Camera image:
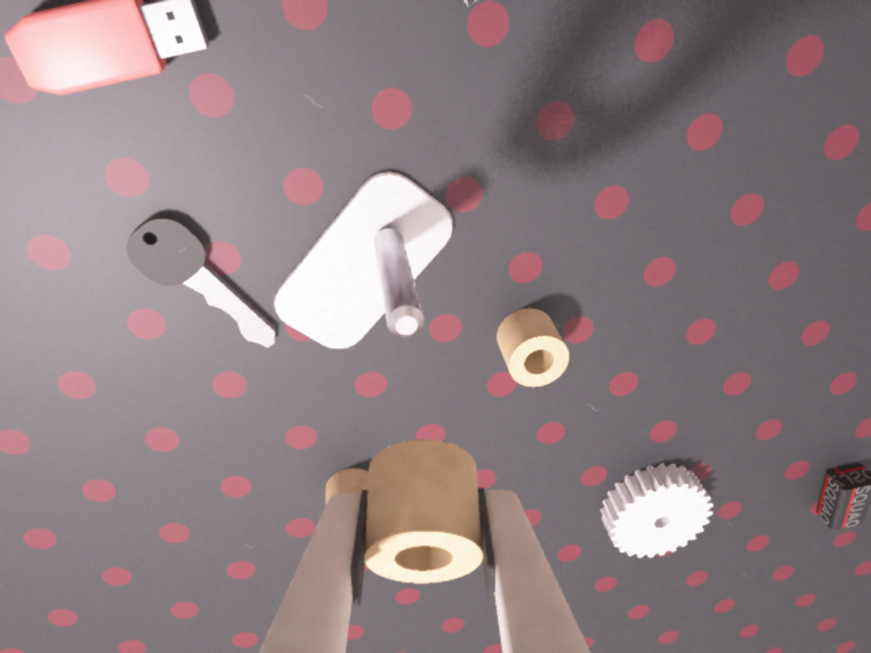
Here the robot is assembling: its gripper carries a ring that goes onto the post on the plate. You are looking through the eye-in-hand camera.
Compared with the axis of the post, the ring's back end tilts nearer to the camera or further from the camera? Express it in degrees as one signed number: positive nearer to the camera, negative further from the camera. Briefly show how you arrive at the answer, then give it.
Leading end at [422, 468]
10 mm back along its center line: [423, 517]
If it were straight, that would be at [430, 508]
The difference has a component of 8.7 px further from the camera
At about 3.89 px/mm, that's 8.7 / 3.89 = 2.2 mm
Its back end leans asin(2.2 / 10) = 13° that way, so its leading end points nearer to the camera
Answer: -13
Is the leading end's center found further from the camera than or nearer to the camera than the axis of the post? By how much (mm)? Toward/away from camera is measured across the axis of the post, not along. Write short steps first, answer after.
Leading end at [422, 468], post at [406, 325]
Gap along the axis ≈ 45.4 mm
Pushed straight on, it lands at [397, 336]
Its miss has a component of 8.6 px further from the camera
Scale that way ≈ 3.44 px/mm
Offset = 8.6 / 3.44 = 2.5 mm
Answer: 2.5 mm further
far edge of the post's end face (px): [408, 334]
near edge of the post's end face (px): [404, 316]
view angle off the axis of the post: 33°
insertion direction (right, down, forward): [-0.15, -0.53, 0.83]
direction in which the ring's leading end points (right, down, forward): [-0.02, -0.73, 0.68]
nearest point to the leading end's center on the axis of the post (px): [434, 455]
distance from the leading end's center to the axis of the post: 3.6 mm
